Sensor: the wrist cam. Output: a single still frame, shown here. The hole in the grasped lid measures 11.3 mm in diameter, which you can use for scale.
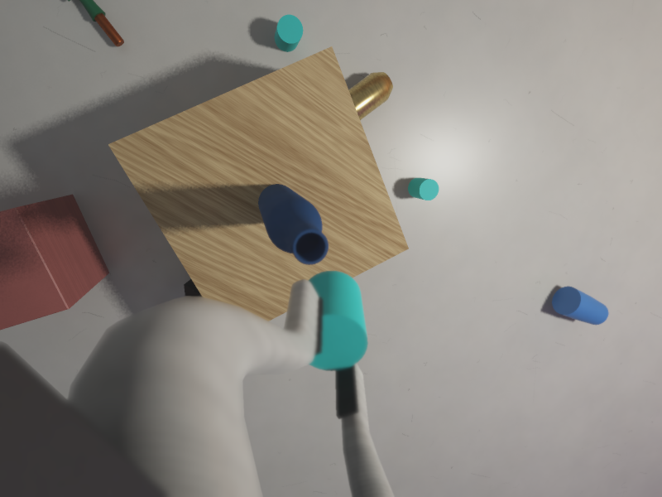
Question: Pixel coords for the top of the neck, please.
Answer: [310, 247]
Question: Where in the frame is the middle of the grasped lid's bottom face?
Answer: [331, 295]
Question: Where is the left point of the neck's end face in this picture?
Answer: [292, 248]
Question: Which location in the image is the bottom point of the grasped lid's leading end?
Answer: [331, 319]
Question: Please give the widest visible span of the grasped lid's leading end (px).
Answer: 58 px
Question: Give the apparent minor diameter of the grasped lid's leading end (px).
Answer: 49 px
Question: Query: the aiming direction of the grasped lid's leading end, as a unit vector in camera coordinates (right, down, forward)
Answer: [0.00, -0.43, 0.90]
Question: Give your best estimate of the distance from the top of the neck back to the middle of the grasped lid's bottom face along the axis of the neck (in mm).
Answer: 7 mm
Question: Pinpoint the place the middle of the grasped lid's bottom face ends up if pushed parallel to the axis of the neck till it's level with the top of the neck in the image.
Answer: [326, 287]
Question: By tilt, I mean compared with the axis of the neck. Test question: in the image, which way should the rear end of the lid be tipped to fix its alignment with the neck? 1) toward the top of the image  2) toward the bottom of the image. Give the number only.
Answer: 1
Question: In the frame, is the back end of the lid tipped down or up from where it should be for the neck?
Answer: down
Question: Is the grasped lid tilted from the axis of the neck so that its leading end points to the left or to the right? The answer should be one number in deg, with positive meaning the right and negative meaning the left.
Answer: +13
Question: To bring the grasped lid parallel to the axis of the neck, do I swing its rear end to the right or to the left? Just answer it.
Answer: Right
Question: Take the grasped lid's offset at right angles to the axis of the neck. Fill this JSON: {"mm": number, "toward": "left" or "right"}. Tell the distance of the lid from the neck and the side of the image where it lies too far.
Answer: {"mm": 4, "toward": "right"}
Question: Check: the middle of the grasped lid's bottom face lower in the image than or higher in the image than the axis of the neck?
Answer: Lower
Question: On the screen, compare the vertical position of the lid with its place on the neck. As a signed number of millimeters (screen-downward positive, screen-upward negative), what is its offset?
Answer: +12 mm
